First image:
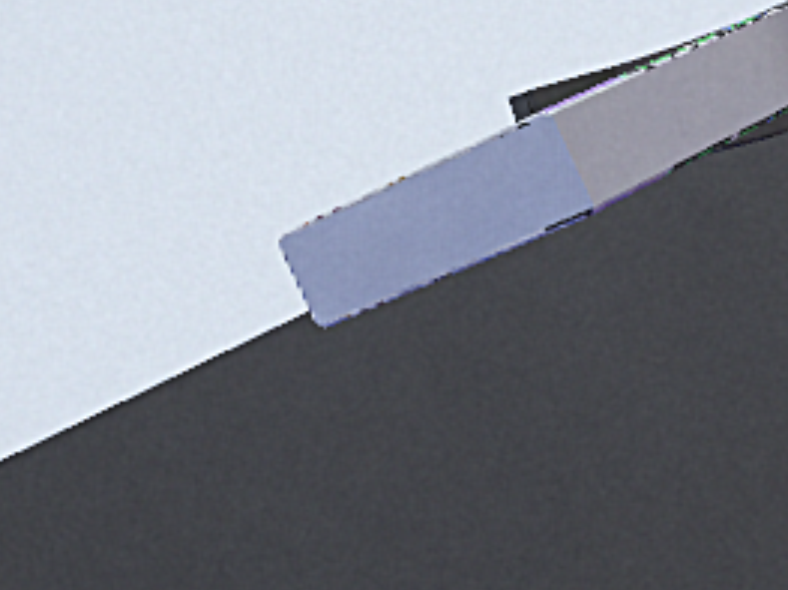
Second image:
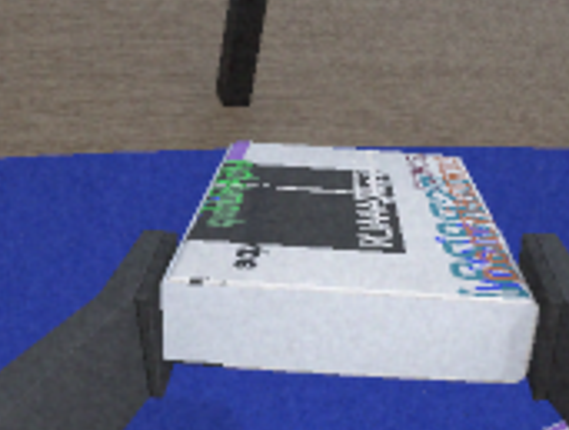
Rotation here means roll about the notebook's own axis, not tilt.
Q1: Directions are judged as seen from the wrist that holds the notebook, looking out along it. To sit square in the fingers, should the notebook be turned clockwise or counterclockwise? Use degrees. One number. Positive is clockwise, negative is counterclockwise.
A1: -4
